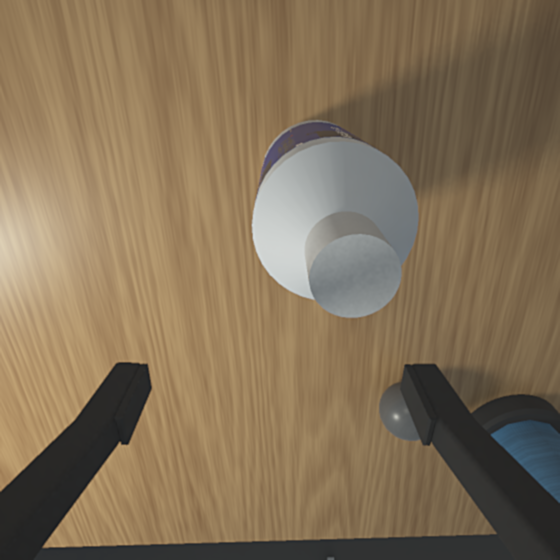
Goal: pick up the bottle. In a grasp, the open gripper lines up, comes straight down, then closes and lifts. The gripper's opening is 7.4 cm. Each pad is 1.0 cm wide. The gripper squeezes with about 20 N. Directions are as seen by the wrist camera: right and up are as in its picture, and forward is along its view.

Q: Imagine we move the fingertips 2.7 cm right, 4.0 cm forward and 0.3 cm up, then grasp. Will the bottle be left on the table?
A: Yes

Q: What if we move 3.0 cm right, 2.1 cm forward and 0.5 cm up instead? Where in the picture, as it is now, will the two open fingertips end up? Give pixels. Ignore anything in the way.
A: [258, 347] and [470, 348]

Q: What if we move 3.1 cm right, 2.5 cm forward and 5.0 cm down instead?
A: [259, 498] and [465, 499]
